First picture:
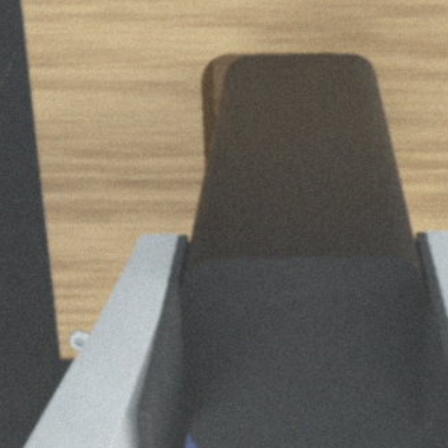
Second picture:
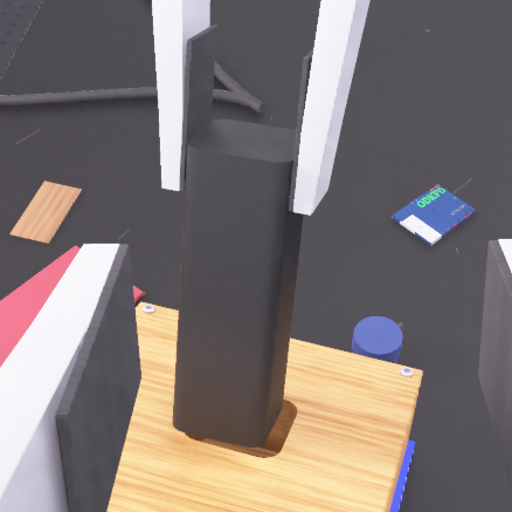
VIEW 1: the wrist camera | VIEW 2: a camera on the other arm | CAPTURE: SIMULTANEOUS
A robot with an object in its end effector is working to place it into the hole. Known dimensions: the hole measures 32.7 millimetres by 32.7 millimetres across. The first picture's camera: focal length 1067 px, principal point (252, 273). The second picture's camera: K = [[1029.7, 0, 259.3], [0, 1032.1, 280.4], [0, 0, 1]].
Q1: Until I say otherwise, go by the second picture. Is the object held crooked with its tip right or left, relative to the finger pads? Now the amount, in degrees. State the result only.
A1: 0 degrees
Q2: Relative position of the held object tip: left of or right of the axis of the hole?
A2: Left
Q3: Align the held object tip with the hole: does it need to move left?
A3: No
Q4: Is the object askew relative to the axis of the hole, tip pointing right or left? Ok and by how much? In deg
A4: Right, 1 degree
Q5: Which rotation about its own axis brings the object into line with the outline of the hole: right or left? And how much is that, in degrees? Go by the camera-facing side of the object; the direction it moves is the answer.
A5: 0 degrees
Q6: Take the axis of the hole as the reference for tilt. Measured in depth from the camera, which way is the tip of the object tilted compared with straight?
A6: Toward the camera
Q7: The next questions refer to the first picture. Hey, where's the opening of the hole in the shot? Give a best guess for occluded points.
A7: (280, 131)
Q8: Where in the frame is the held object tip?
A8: (300, 127)
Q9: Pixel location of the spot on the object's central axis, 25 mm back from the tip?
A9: (300, 171)
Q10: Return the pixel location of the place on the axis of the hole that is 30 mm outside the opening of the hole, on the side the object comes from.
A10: (272, 176)
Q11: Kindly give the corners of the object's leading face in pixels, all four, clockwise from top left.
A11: (223, 55), (376, 52), (373, 195), (229, 197)
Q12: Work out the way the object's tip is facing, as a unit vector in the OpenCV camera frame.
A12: [0.04, -0.45, 0.89]
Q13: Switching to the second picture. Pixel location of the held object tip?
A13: (228, 414)
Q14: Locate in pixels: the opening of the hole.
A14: (241, 419)
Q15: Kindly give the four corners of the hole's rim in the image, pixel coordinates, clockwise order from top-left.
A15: (209, 380), (301, 403), (276, 462), (177, 435)
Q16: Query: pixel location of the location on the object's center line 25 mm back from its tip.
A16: (234, 347)
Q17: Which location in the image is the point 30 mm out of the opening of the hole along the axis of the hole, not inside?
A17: (250, 342)
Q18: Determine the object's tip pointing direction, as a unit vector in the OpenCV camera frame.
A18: [-0.08, 0.90, 0.44]
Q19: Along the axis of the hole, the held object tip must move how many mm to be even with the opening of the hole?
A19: 1.5 mm
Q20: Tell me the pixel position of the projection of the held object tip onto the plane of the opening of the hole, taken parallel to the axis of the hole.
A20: (228, 417)
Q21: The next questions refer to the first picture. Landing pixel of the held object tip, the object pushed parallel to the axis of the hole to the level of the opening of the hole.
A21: (300, 125)
